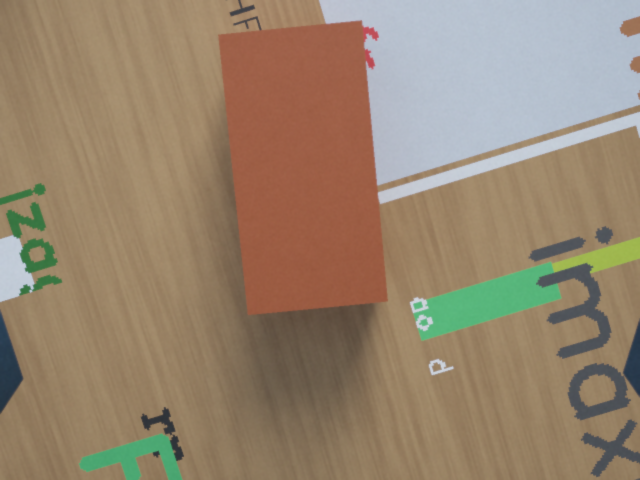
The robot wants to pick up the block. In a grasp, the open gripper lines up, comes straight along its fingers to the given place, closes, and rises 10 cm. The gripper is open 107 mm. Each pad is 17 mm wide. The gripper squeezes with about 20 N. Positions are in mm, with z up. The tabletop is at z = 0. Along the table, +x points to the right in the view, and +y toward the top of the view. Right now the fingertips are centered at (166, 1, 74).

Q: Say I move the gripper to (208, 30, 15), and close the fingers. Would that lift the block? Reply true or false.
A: false

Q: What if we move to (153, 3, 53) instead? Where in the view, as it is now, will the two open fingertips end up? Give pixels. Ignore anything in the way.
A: (0, 308) and (514, 303)

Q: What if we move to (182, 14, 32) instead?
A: (169, 246) and (608, 242)
